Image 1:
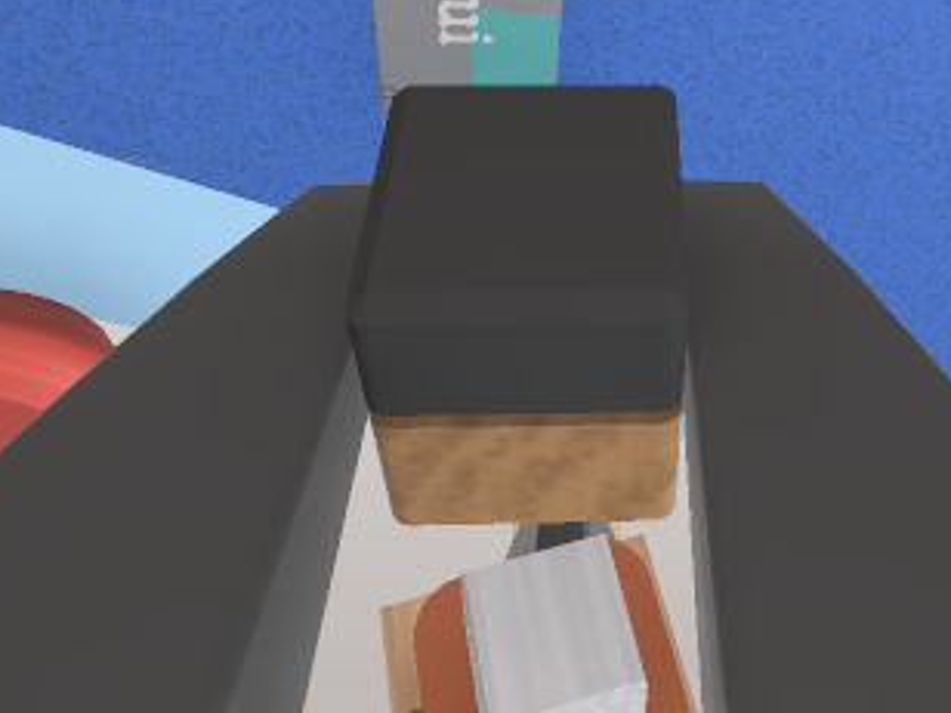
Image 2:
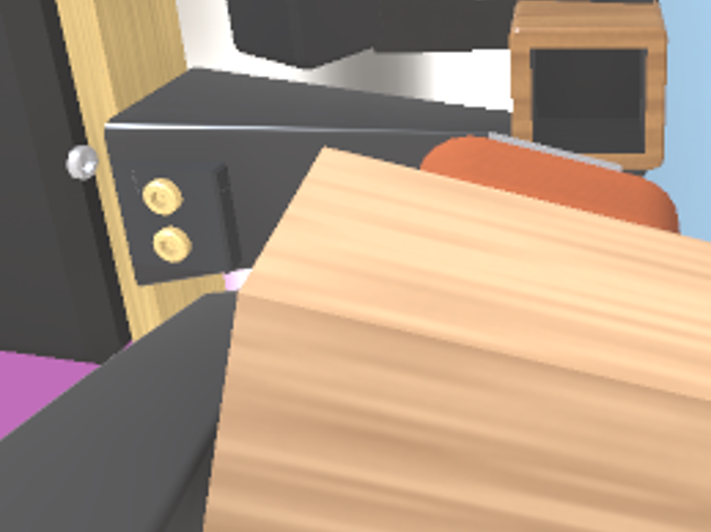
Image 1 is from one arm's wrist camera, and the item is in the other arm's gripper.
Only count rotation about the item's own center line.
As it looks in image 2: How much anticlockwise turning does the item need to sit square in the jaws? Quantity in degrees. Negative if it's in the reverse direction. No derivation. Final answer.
15

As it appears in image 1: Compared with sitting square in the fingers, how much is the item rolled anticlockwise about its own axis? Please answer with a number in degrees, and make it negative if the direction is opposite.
15
